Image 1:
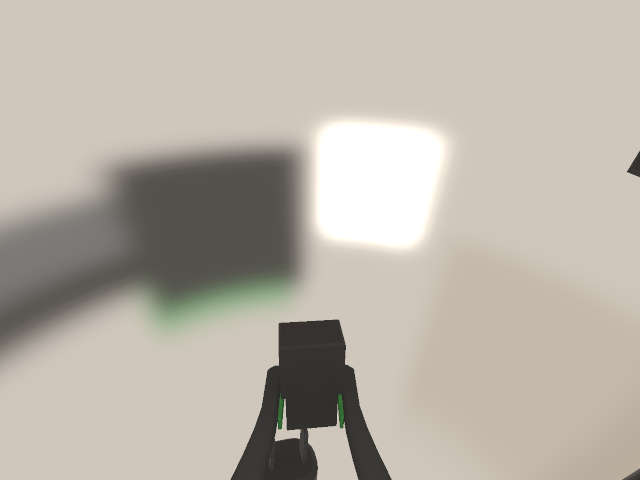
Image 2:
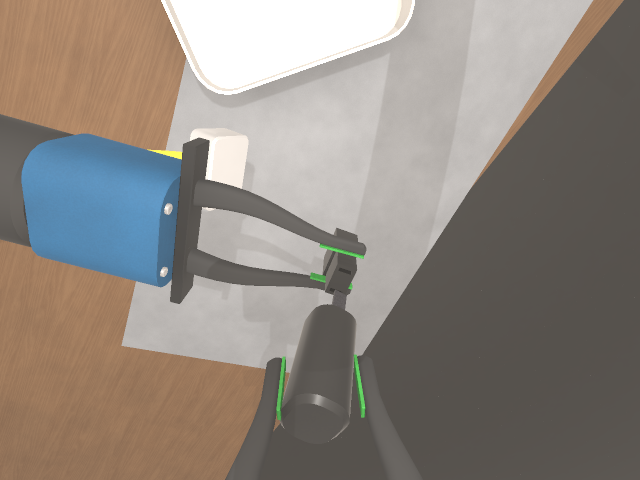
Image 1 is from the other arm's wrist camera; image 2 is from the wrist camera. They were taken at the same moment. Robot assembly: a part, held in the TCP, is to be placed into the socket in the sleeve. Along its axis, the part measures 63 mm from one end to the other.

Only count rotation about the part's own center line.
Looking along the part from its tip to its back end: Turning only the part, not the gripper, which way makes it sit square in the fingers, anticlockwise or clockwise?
Clockwise

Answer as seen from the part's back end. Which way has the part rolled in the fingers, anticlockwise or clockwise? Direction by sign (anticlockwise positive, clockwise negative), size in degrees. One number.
-30

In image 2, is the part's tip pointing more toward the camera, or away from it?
Away

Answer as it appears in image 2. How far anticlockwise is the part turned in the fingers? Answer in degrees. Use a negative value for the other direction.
-30
